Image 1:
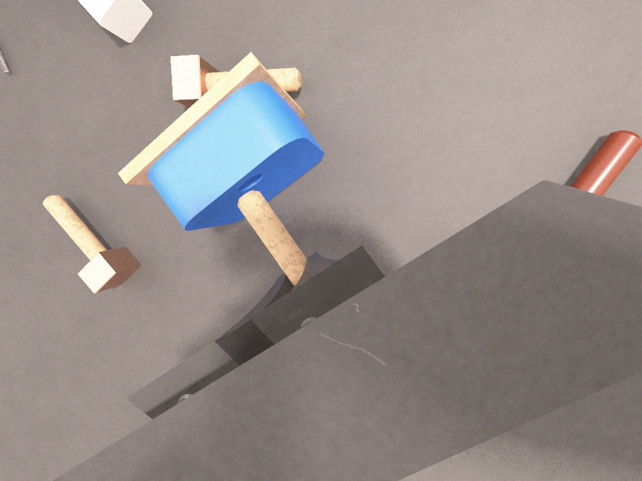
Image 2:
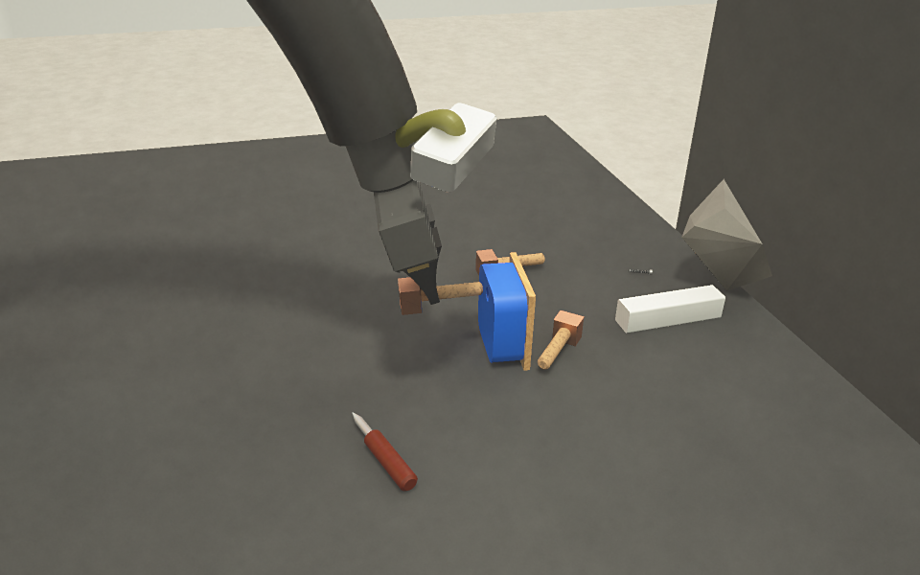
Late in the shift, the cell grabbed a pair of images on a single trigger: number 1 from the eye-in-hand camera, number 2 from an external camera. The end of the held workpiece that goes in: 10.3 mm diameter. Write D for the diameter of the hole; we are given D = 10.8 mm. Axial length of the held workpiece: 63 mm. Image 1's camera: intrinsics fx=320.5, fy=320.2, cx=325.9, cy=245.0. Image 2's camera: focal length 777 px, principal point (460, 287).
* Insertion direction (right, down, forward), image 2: [0.99, -0.07, 0.15]
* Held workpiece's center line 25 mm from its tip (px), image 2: (449, 291)
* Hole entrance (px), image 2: (487, 294)
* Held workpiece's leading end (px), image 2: (482, 288)
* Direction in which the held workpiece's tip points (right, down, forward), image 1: [-0.56, -0.82, -0.08]
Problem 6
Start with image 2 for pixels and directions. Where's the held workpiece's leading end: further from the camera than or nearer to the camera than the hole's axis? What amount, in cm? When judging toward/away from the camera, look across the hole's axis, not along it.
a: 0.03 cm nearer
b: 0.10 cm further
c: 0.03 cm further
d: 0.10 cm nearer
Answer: b
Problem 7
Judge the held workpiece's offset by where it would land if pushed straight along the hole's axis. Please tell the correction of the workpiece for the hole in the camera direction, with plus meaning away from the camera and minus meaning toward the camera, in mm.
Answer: -1.0 mm
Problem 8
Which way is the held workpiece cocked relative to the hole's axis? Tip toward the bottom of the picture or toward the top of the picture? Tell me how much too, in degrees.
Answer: 2° up
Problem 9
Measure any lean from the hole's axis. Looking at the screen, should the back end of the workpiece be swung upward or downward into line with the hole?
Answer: upward
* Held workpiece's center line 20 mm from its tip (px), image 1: (275, 237)
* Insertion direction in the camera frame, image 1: [-0.57, -0.82, -0.03]
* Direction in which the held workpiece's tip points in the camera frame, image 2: [0.99, -0.10, 0.10]
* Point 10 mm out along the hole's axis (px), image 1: (265, 203)
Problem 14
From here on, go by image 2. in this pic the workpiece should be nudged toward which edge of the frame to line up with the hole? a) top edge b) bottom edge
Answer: b
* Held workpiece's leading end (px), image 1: (246, 195)
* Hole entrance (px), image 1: (250, 182)
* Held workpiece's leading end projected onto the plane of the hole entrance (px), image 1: (240, 187)
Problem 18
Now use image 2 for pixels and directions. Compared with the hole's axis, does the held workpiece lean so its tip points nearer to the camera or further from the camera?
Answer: Nearer
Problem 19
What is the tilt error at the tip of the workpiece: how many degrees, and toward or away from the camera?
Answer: 2° toward the camera
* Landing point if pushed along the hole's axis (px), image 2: (486, 287)
